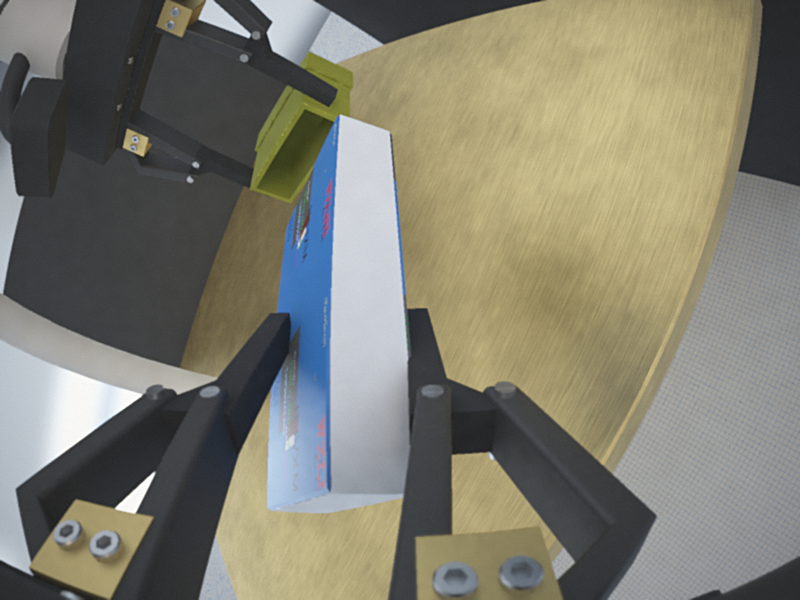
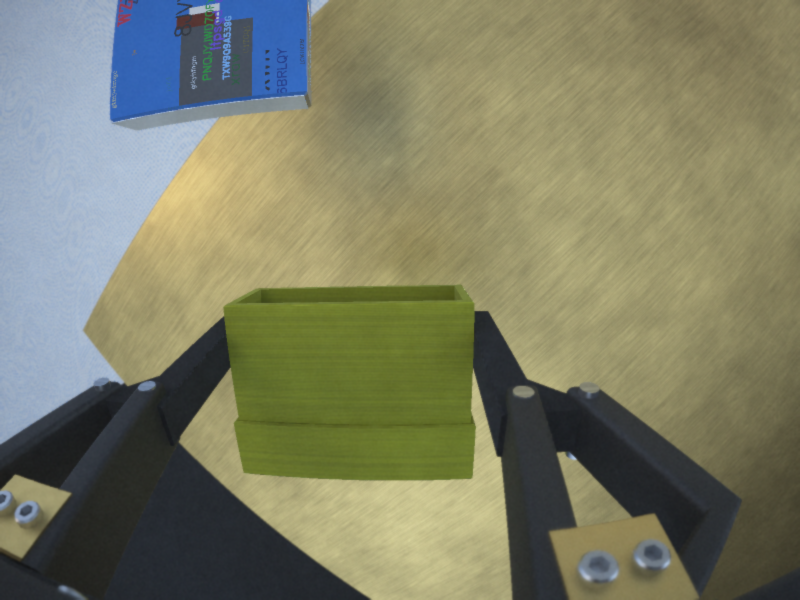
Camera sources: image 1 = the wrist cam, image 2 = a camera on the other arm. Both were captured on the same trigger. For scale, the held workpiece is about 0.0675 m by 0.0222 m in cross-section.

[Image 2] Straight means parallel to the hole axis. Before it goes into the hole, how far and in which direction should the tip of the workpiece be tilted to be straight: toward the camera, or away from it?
2° toward the camera

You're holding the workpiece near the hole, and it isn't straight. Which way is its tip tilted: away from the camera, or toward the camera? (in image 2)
away

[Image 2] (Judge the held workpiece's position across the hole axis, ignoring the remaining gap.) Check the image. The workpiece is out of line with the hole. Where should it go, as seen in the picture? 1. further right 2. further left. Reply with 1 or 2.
1

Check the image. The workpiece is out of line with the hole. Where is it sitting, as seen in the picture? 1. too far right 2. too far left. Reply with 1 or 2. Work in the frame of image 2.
2

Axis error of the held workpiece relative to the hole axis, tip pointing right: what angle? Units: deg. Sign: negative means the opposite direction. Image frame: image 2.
1

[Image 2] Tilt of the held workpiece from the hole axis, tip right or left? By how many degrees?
1 deg right

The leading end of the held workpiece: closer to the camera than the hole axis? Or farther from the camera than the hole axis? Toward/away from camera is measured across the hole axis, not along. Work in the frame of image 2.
Farther

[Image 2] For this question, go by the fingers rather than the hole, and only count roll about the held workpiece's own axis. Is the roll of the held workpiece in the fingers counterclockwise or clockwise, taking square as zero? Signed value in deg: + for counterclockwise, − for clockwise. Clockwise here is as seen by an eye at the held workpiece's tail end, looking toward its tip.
-29

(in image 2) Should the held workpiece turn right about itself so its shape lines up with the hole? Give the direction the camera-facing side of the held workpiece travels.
No

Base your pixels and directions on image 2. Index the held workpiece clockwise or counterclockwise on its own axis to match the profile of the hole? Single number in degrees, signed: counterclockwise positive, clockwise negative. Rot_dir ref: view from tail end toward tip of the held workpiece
-9
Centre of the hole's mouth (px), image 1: (295, 158)
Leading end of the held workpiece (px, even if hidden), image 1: (333, 183)
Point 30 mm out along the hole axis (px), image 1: (292, 194)
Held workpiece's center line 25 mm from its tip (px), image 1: (330, 226)
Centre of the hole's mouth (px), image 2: (350, 294)
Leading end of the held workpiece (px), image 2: (211, 112)
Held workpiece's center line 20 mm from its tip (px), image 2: (211, 57)
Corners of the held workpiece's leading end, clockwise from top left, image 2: (112, 123), (305, 95), (310, 108), (137, 130)
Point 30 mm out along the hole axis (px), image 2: (346, 199)
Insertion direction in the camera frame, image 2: [0.02, 0.98, 0.20]
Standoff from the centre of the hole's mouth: 62.9 mm
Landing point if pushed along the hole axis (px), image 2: (218, 296)
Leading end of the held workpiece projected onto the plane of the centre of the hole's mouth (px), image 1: (335, 102)

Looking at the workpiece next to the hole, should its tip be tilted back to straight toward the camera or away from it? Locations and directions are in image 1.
Its tip should be tilted back toward the camera.

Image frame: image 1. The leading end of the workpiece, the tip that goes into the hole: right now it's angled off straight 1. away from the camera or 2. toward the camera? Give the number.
1
